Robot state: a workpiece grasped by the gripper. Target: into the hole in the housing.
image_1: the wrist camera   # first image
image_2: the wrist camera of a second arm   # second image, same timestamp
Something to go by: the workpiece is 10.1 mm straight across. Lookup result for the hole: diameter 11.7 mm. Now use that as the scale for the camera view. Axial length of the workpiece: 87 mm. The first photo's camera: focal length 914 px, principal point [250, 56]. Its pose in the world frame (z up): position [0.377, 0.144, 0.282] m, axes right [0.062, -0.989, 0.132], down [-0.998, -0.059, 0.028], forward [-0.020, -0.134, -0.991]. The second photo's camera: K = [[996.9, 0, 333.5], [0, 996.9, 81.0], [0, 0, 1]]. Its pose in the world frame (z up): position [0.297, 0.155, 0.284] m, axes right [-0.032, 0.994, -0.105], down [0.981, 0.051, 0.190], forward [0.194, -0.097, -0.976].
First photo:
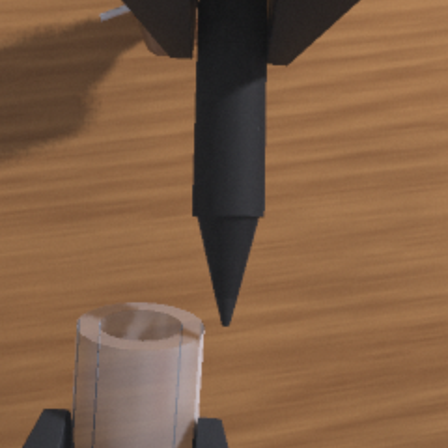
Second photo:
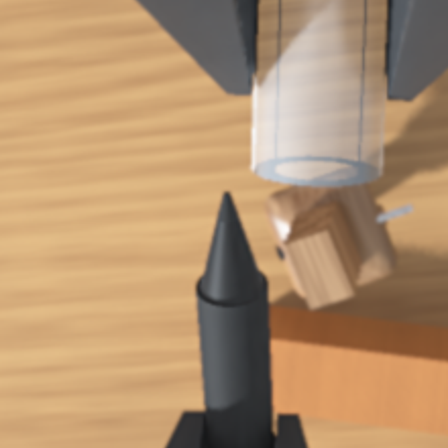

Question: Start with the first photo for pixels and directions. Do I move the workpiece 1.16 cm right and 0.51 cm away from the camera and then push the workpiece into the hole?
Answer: Not yet. That move goes the wrong way. Swing the workpiece's back end 2° right and 16° toward the camera, pivoting on its leading end. Shift the workpiece 1.16 cm left and 0.51 cm away from the camera. Then guide it straight in.
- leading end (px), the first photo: [225, 325]
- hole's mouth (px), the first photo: [141, 324]
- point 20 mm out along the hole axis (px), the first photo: [149, 184]
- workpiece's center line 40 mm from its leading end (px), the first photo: [232, 37]
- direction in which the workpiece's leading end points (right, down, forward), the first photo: [-0.02, 0.98, -0.20]
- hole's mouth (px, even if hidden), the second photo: [317, 170]
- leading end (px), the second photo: [226, 193]
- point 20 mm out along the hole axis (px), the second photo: [311, 310]
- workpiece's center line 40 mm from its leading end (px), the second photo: [240, 427]
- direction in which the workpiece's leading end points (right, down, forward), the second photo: [-0.01, -0.91, -0.41]
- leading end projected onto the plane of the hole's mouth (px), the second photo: [227, 175]
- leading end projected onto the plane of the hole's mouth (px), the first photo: [224, 343]

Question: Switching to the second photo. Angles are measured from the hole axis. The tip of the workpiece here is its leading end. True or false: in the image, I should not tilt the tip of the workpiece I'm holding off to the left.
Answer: True

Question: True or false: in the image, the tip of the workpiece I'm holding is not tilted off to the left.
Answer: False
